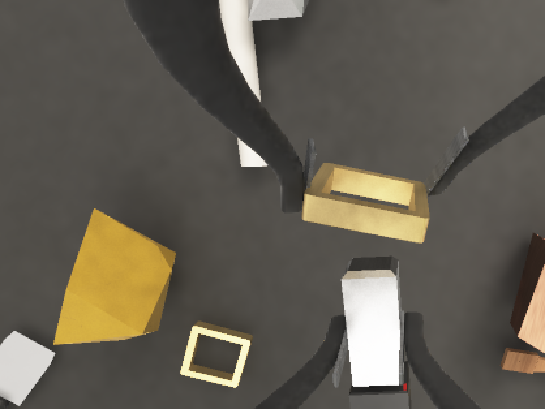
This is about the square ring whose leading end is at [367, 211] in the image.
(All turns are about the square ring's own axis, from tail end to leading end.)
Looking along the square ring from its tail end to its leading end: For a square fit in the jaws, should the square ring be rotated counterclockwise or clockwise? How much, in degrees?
22° counterclockwise
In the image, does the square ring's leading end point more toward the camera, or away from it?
away
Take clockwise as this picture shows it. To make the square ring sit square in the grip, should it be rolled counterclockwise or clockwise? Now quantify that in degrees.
22° counterclockwise
